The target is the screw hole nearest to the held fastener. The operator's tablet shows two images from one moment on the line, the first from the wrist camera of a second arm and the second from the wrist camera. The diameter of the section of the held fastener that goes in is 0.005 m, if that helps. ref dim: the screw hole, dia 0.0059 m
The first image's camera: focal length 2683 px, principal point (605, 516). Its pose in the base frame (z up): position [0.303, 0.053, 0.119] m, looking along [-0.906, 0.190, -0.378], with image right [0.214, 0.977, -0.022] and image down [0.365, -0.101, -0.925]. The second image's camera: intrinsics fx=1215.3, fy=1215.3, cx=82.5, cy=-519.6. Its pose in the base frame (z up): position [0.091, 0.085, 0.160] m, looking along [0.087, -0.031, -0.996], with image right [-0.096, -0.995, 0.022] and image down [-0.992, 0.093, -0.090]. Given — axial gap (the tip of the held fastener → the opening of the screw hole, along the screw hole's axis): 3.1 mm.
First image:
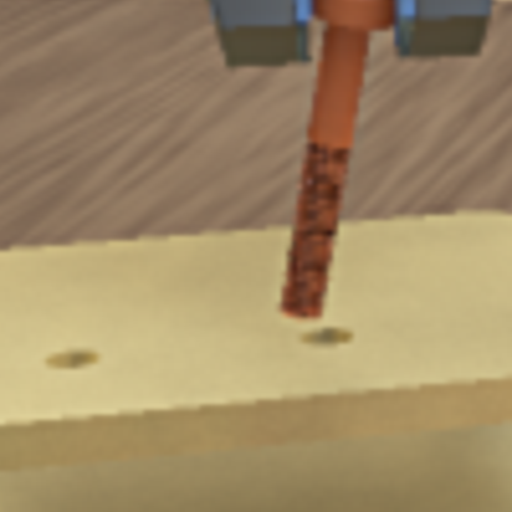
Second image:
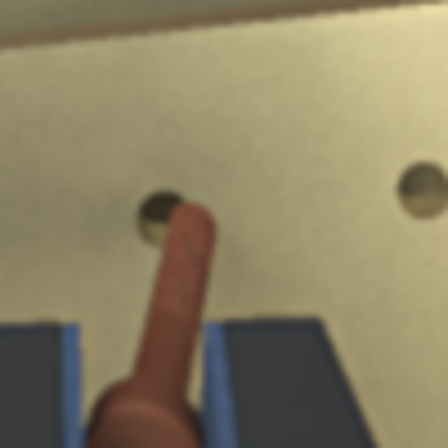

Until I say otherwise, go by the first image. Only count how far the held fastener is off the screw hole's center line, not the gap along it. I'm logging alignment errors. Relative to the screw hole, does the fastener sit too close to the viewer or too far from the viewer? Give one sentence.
It sits too close to the viewer.

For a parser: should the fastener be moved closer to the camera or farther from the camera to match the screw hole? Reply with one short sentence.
It should be moved farther from the camera.

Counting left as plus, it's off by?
2.7 mm

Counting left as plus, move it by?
-2.7 mm

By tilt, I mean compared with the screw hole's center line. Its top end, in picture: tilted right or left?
right
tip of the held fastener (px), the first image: (300, 313)
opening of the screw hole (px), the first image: (327, 336)
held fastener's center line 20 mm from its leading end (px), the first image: (330, 134)
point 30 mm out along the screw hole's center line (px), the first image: (309, 63)
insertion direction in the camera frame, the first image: [0.02, 0.93, 0.38]
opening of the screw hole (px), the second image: (164, 219)
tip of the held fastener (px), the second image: (193, 226)
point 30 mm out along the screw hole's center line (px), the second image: (198, 416)
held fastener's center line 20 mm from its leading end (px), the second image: (168, 343)
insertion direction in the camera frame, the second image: [-0.02, 0.09, 1.00]
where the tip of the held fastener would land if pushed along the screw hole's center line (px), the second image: (190, 210)
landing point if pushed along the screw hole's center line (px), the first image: (302, 340)
